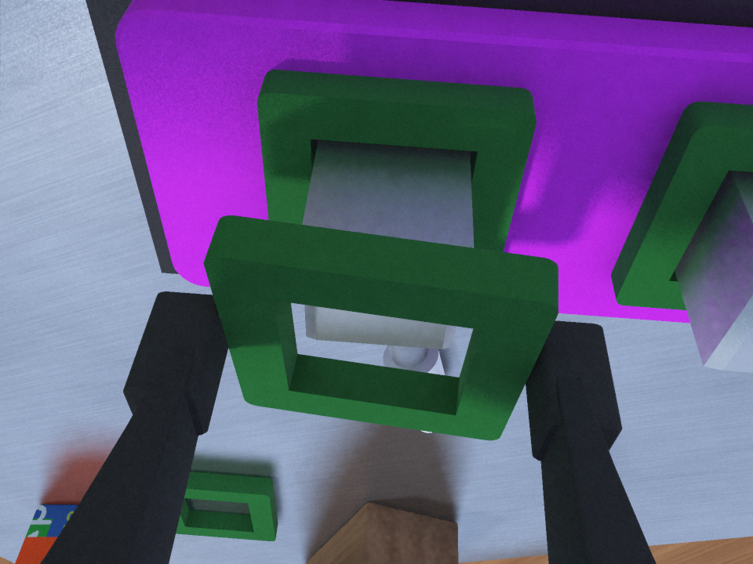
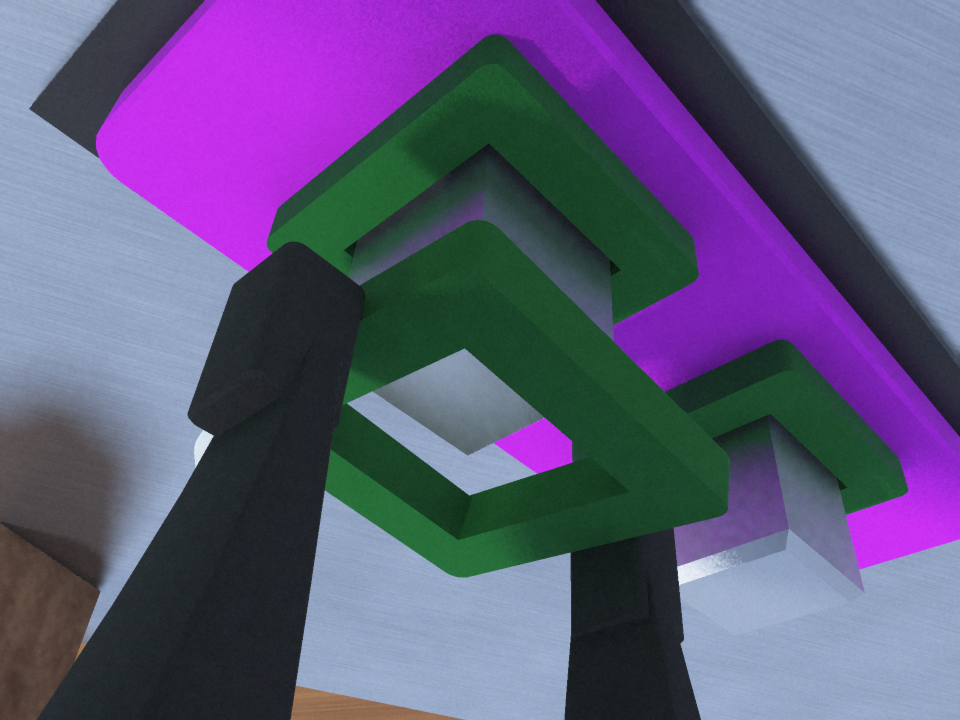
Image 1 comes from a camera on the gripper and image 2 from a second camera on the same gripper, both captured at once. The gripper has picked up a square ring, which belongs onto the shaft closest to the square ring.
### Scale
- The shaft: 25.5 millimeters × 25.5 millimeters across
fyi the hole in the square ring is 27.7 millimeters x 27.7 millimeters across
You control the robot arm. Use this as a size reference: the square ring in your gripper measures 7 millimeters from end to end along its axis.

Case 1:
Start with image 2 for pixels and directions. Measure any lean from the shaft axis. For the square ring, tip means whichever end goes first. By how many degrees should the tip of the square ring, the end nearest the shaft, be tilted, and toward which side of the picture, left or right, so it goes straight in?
8.3° to the left
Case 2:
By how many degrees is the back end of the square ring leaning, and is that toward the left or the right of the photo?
8.3°, toward the left.
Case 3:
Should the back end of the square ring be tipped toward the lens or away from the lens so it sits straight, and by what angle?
Toward the lens, 2.0°
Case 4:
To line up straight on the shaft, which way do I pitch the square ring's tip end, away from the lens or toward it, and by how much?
Away from the lens, 2.0°
